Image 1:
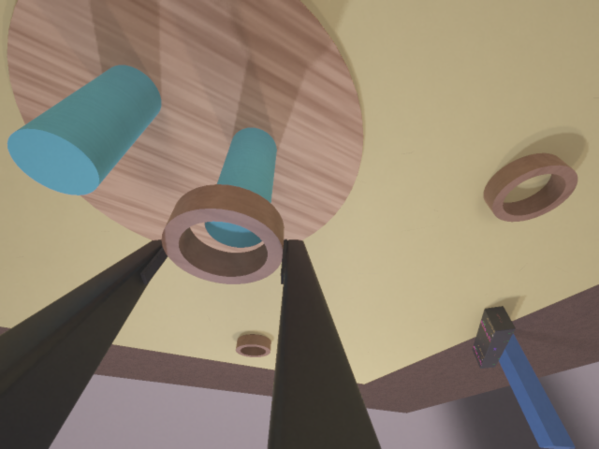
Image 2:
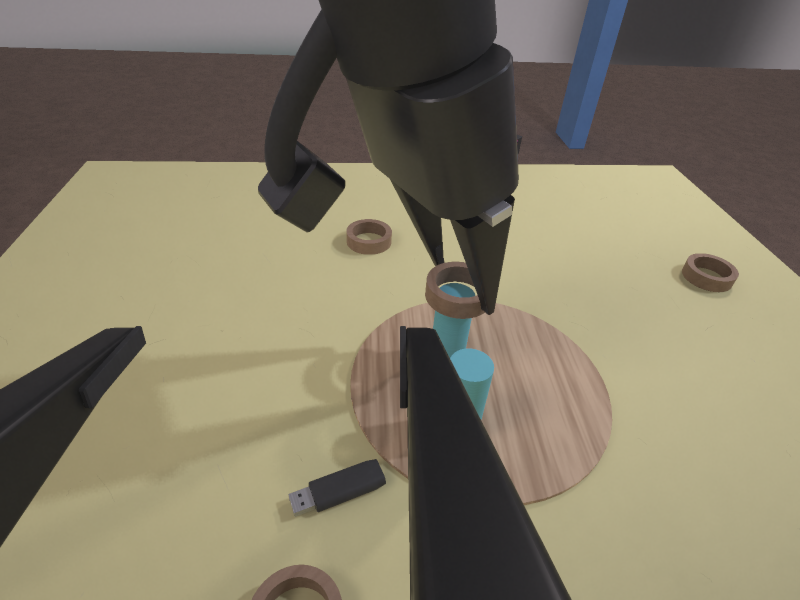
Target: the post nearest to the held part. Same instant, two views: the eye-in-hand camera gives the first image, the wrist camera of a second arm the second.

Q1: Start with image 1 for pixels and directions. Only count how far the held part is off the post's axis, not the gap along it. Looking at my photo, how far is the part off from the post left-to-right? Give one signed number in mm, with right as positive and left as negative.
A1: -2.5 mm
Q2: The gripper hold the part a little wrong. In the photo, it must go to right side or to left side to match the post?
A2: Right side
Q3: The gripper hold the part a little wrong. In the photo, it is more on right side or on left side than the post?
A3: Left side
